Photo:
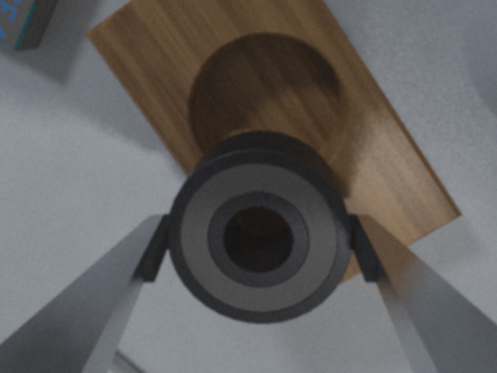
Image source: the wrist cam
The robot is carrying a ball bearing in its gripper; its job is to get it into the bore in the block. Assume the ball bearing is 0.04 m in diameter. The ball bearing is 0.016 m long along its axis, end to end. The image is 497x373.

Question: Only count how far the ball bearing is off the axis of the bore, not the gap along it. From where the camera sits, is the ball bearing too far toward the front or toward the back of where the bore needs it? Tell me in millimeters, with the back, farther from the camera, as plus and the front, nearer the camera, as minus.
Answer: +23 mm
